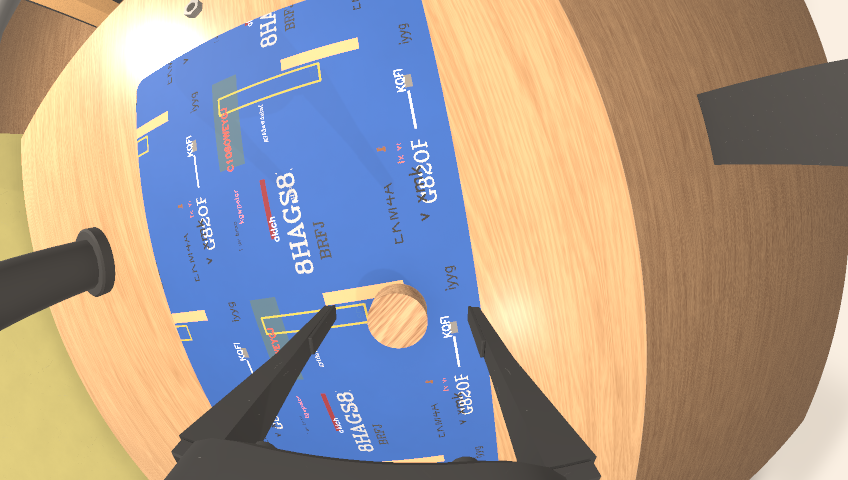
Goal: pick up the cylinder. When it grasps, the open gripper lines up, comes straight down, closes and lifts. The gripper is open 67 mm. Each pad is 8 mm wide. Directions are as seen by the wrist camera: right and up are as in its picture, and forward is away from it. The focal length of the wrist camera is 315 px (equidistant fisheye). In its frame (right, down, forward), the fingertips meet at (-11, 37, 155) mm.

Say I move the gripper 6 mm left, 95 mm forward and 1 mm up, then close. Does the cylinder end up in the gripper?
No.

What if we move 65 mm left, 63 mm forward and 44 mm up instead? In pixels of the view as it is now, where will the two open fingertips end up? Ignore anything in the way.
(276, 230) and (362, 230)

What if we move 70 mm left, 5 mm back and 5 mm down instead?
(220, 314) and (328, 323)

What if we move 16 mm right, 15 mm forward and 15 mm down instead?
(372, 332) and (491, 332)

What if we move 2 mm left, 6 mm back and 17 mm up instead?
(328, 281) and (466, 282)
